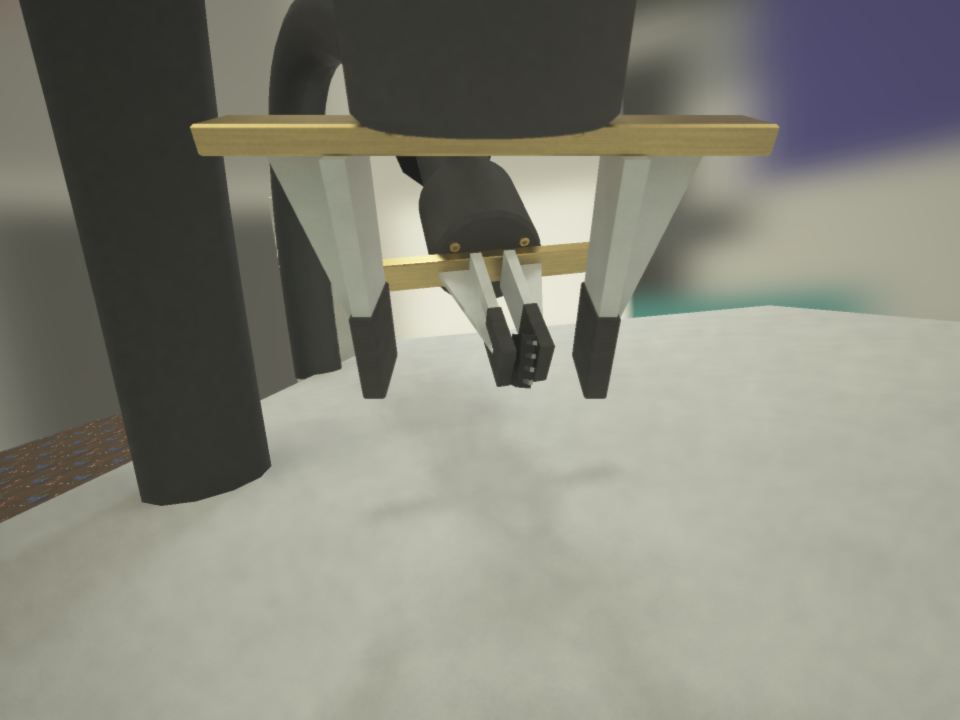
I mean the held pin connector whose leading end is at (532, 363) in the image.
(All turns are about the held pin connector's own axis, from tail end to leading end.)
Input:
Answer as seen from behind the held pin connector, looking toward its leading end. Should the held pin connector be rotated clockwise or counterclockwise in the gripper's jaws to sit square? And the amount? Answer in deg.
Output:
clockwise, 13 degrees
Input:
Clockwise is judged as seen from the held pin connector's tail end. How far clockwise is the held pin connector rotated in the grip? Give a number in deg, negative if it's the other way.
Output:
-13
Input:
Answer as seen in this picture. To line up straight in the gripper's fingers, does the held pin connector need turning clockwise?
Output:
no
